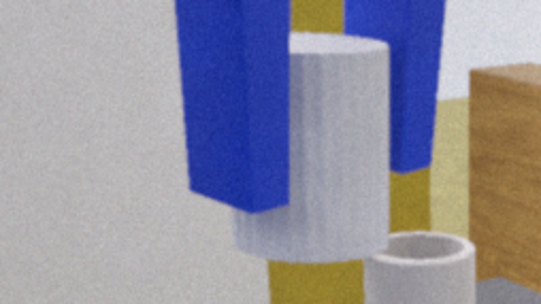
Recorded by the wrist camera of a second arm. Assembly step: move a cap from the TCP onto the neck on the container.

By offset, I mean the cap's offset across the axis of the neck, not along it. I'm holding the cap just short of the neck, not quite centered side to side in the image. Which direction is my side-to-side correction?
Rightward.
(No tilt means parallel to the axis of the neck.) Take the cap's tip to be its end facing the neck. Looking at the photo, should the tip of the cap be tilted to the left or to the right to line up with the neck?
To the right.
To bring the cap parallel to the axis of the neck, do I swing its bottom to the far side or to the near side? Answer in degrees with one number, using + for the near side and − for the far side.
-2
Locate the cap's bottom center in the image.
[311, 242]
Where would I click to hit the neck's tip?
[419, 246]
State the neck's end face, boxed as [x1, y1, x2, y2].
[363, 231, 474, 262]
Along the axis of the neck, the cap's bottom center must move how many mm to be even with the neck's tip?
0.7 mm
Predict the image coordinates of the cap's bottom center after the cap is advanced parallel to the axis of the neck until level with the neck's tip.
[311, 246]
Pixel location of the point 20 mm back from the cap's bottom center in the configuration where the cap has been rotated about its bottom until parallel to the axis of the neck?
[304, 118]
